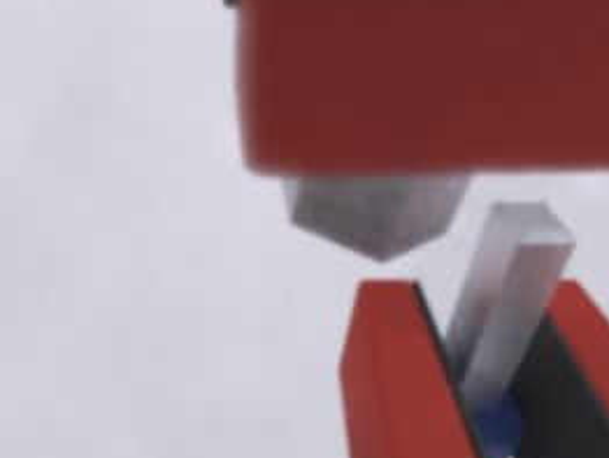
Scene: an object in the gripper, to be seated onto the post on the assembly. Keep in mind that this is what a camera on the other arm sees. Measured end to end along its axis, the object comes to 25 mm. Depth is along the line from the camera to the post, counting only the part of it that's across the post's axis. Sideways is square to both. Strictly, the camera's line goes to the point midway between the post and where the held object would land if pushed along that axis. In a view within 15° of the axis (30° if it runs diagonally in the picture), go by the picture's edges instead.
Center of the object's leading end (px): (356, 200)
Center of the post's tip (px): (534, 215)
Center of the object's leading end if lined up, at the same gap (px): (565, 141)
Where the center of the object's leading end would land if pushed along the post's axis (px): (342, 280)
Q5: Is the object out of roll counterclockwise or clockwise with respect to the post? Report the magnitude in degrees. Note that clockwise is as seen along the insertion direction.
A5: 0°
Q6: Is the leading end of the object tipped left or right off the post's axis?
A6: Left
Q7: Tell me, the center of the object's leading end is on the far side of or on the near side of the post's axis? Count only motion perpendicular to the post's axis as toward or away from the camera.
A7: Near side
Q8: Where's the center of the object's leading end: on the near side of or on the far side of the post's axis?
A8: Near side
